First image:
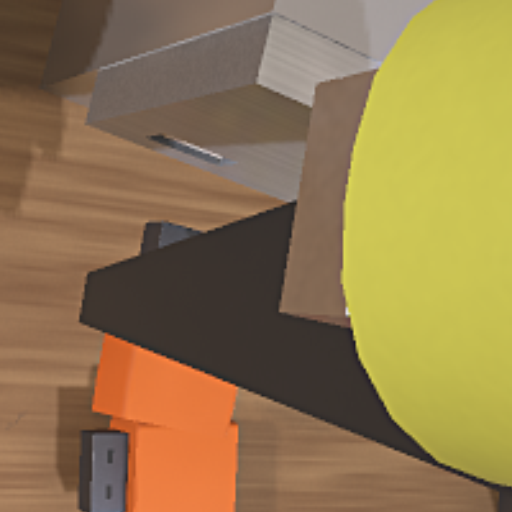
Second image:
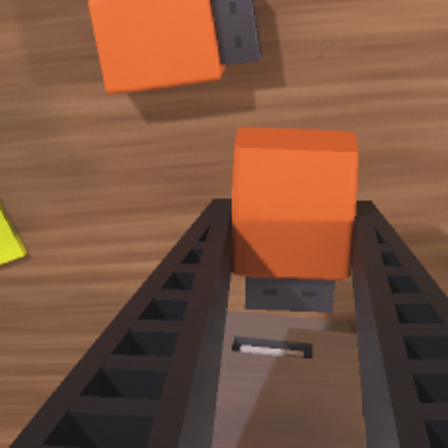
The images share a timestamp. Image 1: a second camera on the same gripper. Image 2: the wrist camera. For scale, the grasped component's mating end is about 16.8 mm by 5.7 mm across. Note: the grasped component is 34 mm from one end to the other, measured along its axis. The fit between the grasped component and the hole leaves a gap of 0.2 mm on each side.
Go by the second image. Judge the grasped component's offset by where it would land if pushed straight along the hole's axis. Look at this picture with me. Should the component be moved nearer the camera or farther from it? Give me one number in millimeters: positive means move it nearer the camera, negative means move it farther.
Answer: -10.3 mm
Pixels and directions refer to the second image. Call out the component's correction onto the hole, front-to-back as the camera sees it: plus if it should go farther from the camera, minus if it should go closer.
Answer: +10.3 mm
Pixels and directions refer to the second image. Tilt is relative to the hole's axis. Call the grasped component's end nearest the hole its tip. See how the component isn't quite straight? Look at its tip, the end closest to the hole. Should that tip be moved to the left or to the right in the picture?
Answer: Left
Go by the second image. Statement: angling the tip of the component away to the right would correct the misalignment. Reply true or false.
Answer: false
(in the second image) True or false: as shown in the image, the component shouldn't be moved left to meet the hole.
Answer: False
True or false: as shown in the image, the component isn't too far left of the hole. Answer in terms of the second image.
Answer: True
